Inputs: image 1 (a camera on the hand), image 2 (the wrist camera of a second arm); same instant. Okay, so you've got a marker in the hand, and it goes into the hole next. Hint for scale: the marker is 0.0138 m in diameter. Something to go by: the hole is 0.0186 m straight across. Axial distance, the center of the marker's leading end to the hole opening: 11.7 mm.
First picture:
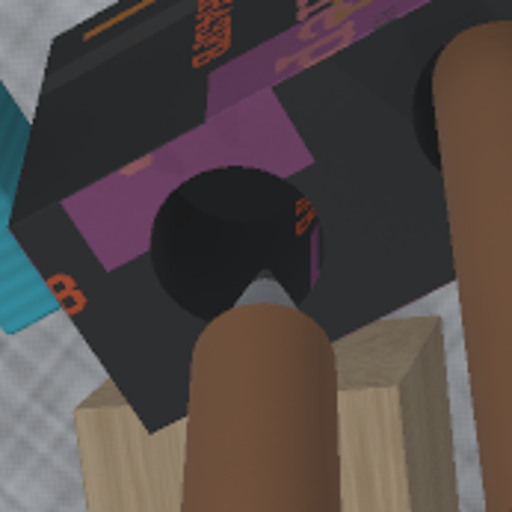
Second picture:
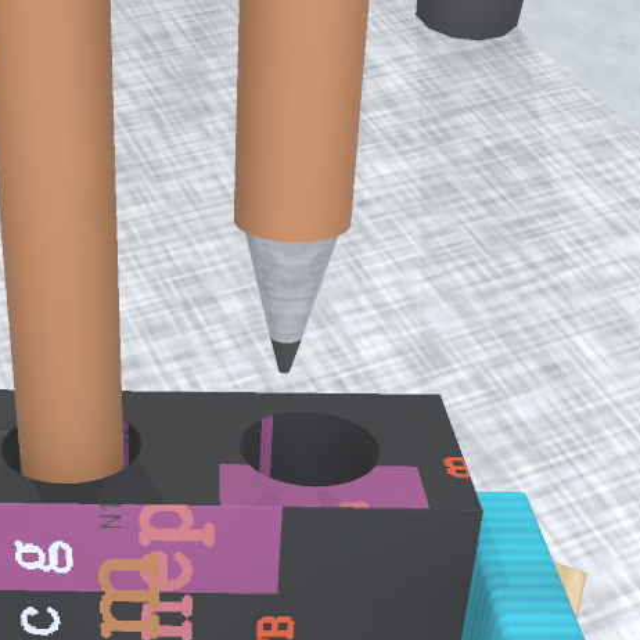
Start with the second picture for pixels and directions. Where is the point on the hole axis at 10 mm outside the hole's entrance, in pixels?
(314,381)

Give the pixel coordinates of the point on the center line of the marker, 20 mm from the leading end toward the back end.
(292,221)

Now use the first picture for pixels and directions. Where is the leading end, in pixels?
(265,275)

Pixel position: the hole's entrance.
(237,247)

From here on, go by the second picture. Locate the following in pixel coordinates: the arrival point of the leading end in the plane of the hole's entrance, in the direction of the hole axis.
(279,448)

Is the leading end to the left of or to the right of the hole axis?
left

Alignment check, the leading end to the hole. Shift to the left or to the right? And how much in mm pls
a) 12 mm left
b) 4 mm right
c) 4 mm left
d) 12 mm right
b

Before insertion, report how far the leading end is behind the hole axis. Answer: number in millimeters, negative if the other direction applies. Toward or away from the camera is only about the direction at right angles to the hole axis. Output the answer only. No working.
-1

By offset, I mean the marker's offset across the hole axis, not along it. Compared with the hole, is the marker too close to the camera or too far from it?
Too close

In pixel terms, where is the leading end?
(284,371)

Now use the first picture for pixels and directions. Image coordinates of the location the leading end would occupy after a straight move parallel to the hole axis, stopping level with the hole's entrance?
(266,227)

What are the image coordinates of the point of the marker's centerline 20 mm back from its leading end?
(263,367)

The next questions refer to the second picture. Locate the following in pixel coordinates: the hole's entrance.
(309,447)

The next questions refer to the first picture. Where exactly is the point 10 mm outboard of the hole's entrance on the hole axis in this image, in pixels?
(235,289)

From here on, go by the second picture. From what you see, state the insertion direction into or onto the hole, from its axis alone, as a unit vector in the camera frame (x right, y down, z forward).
[0.00, 0.86, 0.51]
